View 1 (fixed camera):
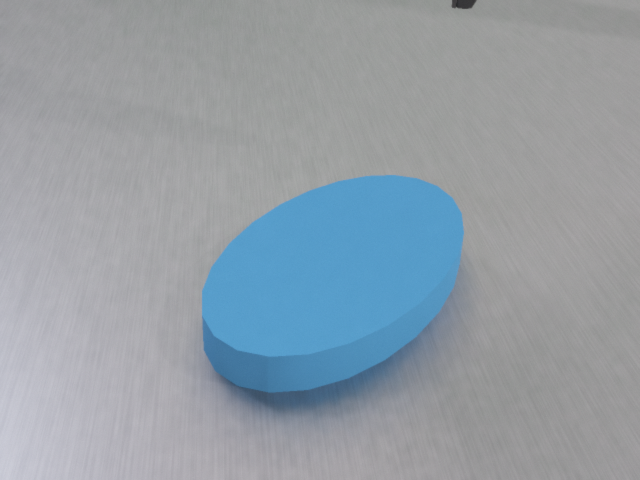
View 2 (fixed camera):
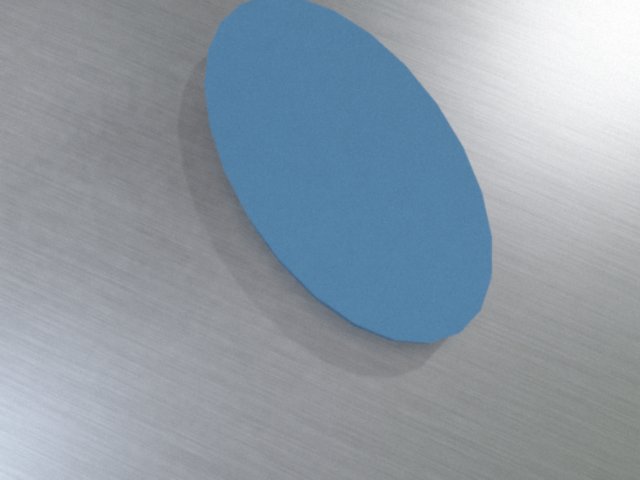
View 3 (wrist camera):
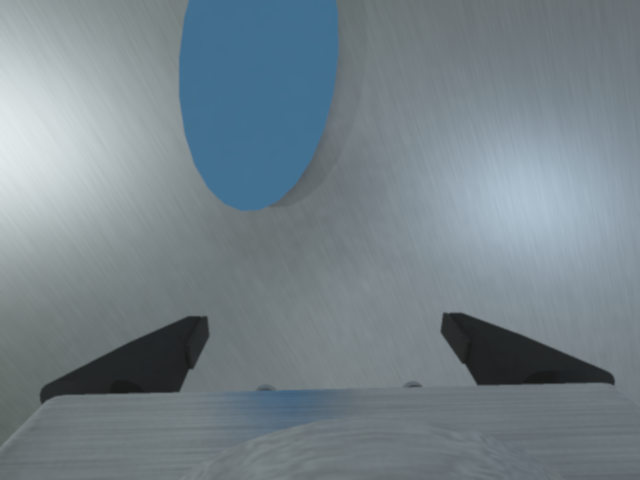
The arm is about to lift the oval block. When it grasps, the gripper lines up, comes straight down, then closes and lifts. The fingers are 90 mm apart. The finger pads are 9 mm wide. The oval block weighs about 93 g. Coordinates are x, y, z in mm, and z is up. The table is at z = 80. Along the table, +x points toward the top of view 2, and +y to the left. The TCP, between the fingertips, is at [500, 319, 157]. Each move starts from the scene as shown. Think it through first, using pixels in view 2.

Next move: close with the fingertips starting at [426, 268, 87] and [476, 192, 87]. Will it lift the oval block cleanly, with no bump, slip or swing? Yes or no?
Open fingertips: [235, 230] and [453, 93]
Their height above the table: 7 mm
Way in: clear.
The fingers overlap it by 6 mm from their tips.
Width at the pads: 74 mm
Once gripped, the pads press on it head-on.
Weight: about 93 g
Center of mass: [343, 165], 2 mm horizontally from the middle of where it's gripped
The pads can hold that.
Answer: Yes

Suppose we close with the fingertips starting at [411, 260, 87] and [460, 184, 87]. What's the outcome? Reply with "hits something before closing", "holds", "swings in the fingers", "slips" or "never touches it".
Open fingertips: [258, 273] and [478, 134]
Their height above the table: 7 mm
Way in: clear.
The fingers overlap it by 6 mm from their tips.
Width at the pads: 72 mm
Once gripped, the pads press on it about 5° from head-on.
Weight: about 93 g
Center of mass: [343, 165], 16 mm horizontally from the middle of where it's gripped
The pads can hold that.
Answer: holds

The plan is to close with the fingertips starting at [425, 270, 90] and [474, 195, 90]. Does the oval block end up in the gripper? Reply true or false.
Open fingertips: [226, 231] and [447, 93]
Their height above the table: 10 mm
Way in: clear.
The fingers overlap it by 3 mm from their tips.
Width at the pads: 74 mm
Once gripped, the pads press on it head-on.
Weight: about 93 g
Center of mass: [343, 165], 2 mm horizontally from the middle of where it's gripped
The pads can hold that.
Answer: true

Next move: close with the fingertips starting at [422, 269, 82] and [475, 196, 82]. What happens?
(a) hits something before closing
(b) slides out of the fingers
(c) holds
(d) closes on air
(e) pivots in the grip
Open fingertips: [233, 244] and [439, 101]
Their height above the table: 2 mm
Way in: clear.
The fingers overlap it by 11 mm from their tips.
Width at the pads: 74 mm
Once gripped, the pads press on it head-on.
Weight: about 93 g
Center of mass: [343, 165], 2 mm horizontally from the middle of where it's gripped
The pads can hold that.
Answer: c

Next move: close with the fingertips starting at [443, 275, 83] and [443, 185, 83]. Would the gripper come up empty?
Open fingertips: [217, 186] and [475, 185]
Their height above the table: 3 mm
Way in: clear.
The fingers overlap it by 10 mm from their tips.
Width at the pads: 84 mm
Once gripped, the pads press on it about 20° from head-on.
Weight: about 93 g
Center of mass: [343, 165], 6 mm horizontally from the middle of where it's gripped
The pads can hold that.
Answer: No

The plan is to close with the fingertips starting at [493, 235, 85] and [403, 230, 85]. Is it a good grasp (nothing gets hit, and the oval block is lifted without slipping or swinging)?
Open fingertips: [332, 51] and [346, 299]
Their height above the table: 5 mm
Way in: a finger hits the oval block at [335, 303].
Answer: No
